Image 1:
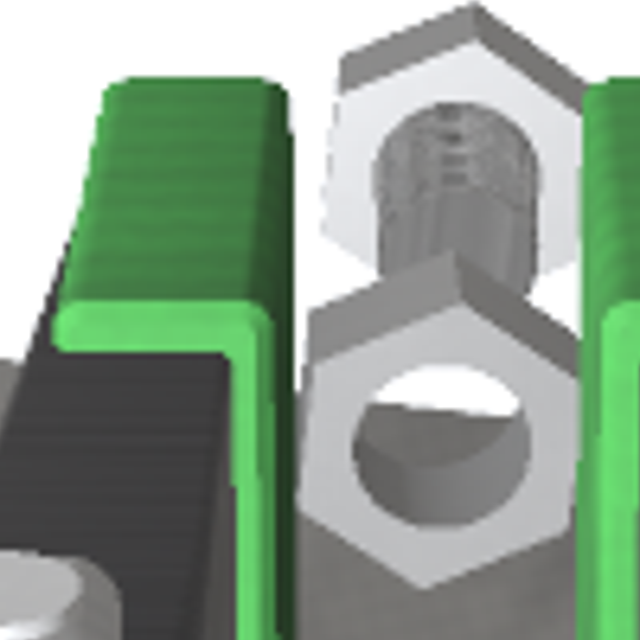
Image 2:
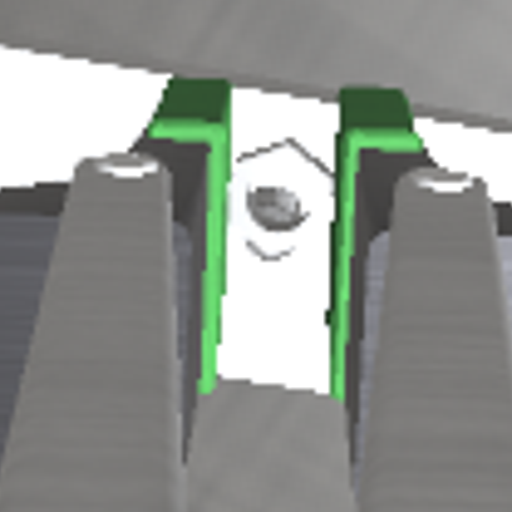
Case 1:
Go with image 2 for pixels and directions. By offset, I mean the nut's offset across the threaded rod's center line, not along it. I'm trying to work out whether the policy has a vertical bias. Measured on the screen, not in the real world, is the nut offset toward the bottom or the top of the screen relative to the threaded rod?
Top
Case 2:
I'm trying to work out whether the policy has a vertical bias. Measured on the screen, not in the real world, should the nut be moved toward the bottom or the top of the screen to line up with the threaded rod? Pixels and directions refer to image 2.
Bottom
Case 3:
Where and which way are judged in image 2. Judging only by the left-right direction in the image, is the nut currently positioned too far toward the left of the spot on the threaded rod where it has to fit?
No
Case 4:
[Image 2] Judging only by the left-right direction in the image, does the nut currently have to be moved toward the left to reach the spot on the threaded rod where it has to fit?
Yes
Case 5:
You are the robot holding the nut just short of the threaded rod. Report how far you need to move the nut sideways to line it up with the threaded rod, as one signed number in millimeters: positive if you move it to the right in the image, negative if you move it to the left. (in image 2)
-1.2 mm
